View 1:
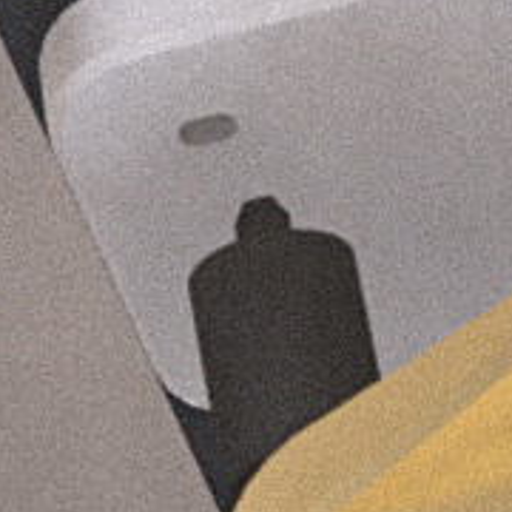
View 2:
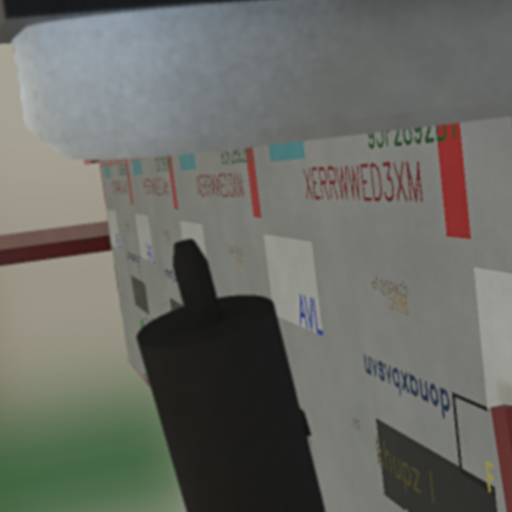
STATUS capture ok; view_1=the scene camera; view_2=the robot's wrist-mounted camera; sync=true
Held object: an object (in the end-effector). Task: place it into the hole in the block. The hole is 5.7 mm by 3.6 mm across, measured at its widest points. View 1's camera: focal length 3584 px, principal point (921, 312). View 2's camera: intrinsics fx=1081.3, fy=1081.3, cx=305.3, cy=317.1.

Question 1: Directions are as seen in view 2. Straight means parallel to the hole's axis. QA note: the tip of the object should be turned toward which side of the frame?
Right

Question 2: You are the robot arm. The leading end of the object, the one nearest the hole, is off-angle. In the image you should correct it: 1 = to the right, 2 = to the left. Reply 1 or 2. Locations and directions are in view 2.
1

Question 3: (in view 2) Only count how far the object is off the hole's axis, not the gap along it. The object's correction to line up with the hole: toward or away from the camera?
Away

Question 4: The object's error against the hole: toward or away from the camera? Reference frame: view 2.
Toward
